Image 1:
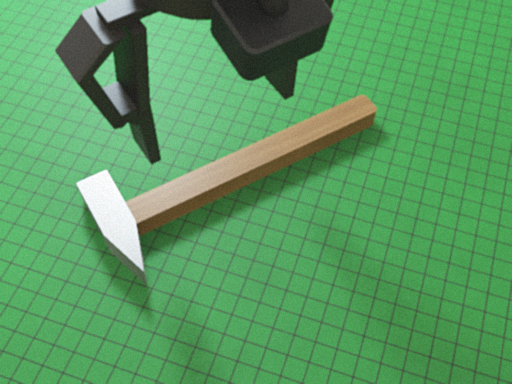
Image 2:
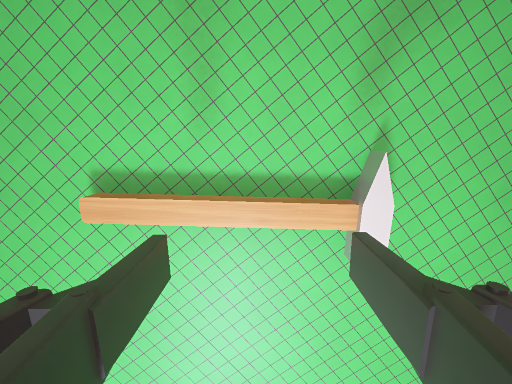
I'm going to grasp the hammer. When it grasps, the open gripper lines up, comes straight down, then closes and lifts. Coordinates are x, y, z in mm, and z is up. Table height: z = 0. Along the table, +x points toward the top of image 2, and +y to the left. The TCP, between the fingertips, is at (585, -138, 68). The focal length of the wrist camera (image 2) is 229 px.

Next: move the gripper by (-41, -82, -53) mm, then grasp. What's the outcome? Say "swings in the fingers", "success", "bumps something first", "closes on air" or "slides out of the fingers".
success

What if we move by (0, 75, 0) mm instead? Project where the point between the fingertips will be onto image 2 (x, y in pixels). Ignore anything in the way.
(108, 255)

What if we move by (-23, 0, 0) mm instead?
(259, 296)

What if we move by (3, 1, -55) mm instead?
(257, 215)

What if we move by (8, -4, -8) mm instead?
(266, 233)

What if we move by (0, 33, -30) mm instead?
(206, 232)

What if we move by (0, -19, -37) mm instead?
(287, 228)

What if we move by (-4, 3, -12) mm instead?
(253, 253)
